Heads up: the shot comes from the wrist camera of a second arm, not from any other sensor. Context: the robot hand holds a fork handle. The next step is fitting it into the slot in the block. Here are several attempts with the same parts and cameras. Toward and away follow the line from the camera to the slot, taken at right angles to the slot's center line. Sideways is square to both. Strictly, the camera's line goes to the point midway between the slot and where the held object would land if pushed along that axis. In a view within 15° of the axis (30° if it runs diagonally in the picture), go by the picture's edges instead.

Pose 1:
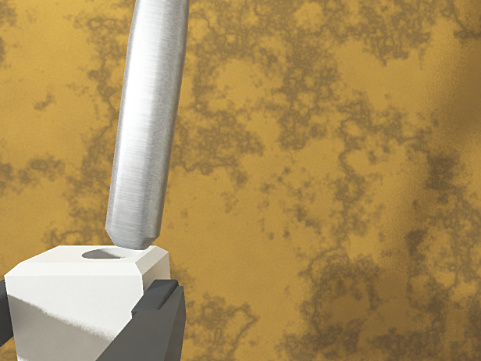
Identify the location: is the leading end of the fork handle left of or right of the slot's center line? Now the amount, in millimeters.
5 mm right
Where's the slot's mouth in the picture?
(112, 253)
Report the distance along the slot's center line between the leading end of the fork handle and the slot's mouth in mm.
2 mm

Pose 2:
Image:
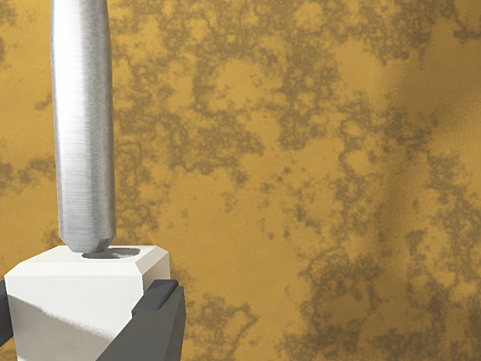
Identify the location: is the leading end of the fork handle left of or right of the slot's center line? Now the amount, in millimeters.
5 mm left
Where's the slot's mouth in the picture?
(112, 253)
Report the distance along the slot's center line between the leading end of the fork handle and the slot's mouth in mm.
1 mm

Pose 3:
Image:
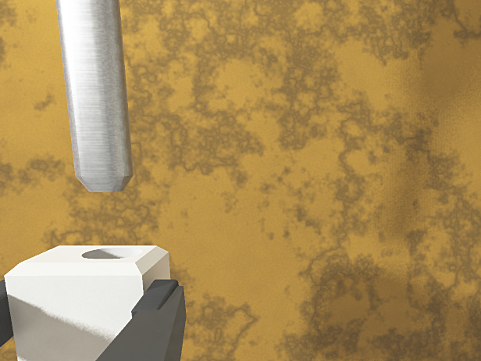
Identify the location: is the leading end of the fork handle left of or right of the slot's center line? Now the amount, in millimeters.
0 mm
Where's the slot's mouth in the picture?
(112, 253)
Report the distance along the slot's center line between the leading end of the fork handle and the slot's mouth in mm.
17 mm

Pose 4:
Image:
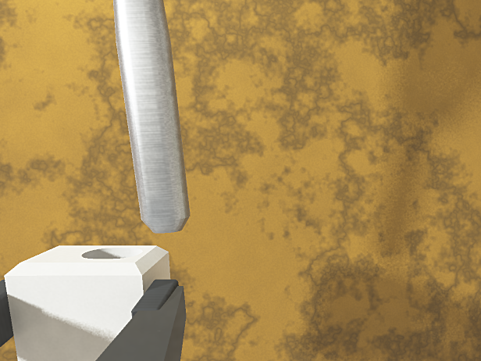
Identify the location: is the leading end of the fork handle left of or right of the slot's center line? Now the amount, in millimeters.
15 mm right
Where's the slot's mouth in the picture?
(112, 253)
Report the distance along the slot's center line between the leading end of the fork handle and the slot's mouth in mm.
3 mm

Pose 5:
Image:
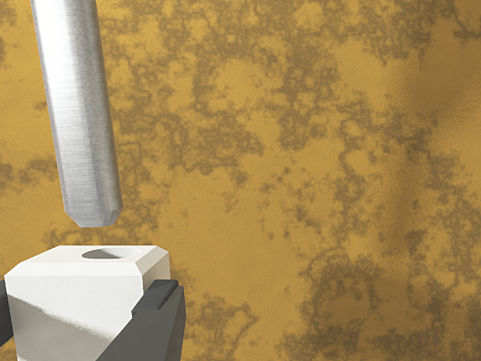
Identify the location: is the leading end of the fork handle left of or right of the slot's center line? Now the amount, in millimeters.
3 mm left
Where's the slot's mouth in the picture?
(112, 253)
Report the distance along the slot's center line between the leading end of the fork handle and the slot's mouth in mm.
8 mm

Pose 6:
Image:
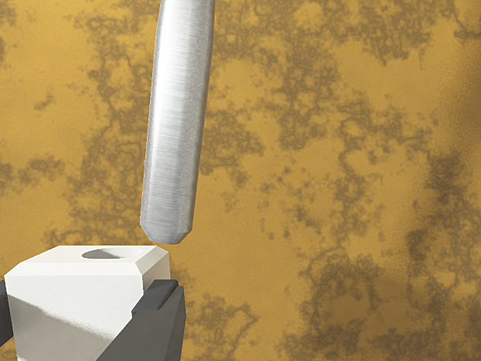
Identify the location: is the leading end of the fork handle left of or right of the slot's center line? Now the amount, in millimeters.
13 mm right
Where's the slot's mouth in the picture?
(112, 253)
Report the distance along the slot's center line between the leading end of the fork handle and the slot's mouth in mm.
3 mm

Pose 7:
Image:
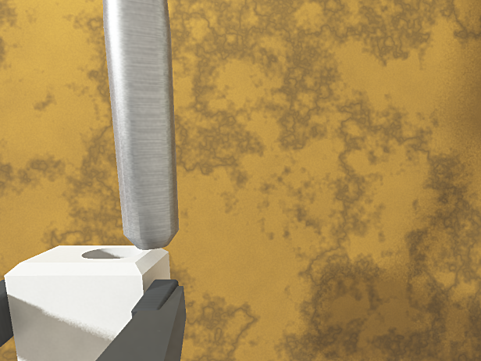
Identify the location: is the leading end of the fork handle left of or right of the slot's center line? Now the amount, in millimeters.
10 mm right
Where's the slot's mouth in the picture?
(112, 253)
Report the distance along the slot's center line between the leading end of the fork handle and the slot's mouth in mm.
2 mm

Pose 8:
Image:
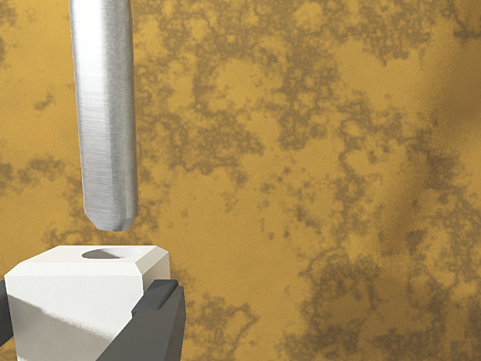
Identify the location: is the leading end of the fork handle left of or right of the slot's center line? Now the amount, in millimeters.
1 mm right
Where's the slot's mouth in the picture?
(112, 253)
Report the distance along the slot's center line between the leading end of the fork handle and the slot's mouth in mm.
6 mm
